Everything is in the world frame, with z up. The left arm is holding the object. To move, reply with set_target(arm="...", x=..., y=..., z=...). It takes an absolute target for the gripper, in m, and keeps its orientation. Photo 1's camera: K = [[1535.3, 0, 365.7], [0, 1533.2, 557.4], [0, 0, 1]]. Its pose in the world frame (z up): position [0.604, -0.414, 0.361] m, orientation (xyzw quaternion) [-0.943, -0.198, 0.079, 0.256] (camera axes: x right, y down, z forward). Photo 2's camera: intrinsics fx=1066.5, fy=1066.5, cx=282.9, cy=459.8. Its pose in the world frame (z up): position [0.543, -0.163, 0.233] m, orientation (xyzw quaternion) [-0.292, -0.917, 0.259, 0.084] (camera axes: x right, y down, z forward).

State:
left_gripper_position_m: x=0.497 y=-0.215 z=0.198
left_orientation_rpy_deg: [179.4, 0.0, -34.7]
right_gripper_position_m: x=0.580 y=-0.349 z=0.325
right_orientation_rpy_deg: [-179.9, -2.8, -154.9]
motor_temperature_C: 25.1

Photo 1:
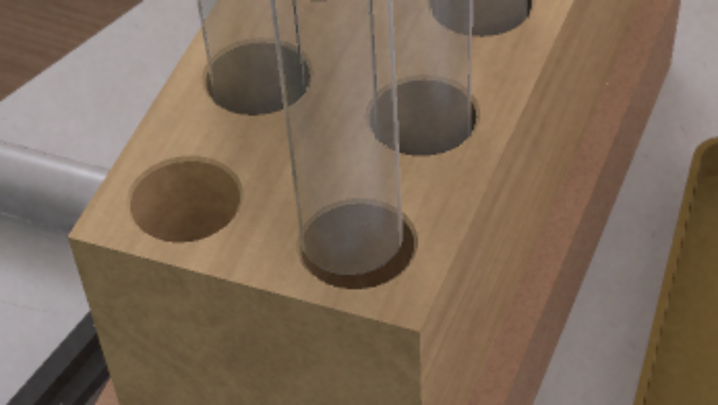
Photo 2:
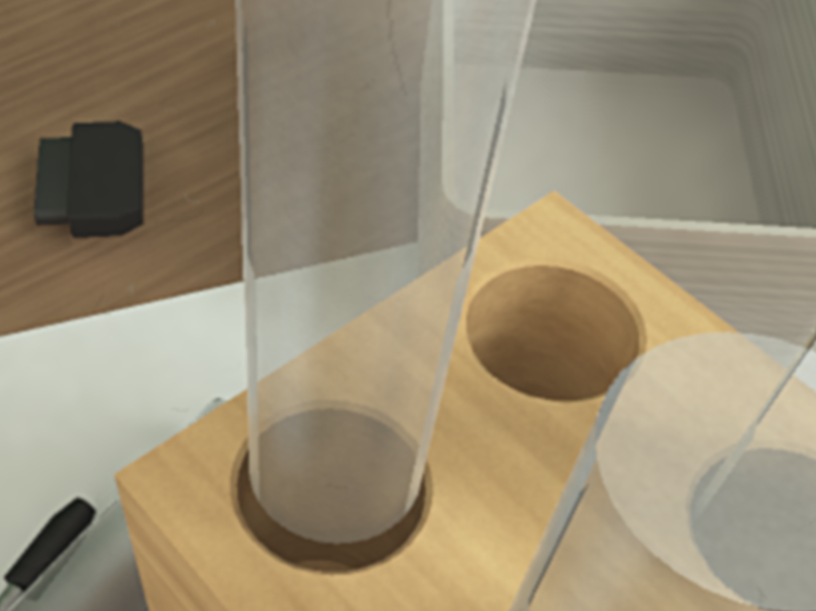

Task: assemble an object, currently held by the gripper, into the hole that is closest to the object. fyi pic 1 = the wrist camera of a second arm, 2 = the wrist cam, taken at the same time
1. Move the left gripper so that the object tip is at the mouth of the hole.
set_target(arm="left", x=0.498, y=-0.214, z=0.197)
